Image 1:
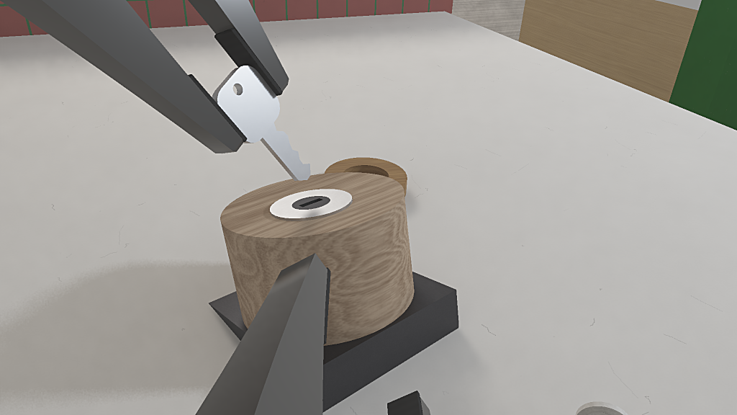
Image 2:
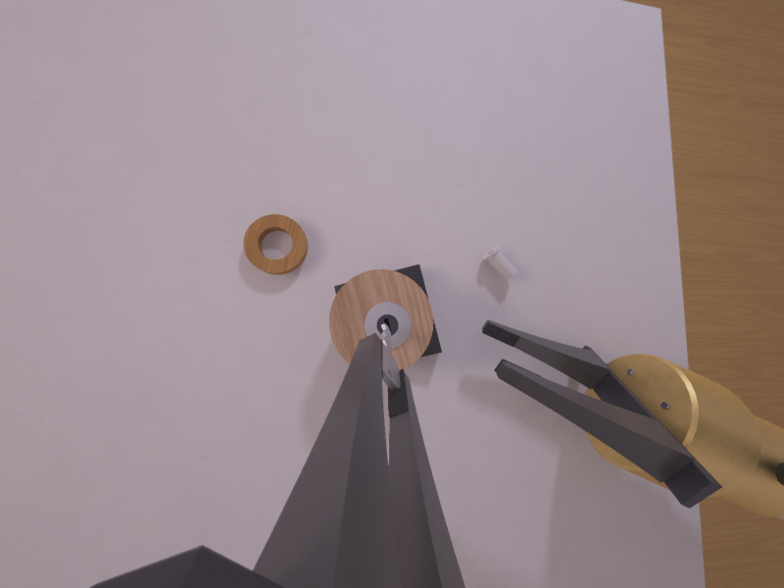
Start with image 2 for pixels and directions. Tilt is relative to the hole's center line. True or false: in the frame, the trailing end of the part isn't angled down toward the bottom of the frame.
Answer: False
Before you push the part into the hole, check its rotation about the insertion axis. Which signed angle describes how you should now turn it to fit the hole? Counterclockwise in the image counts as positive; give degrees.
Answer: -15°
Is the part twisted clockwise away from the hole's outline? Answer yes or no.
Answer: No
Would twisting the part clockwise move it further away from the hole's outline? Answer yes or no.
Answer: No
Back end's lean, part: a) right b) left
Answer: a
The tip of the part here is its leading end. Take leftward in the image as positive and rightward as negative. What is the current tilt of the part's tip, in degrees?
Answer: 6°
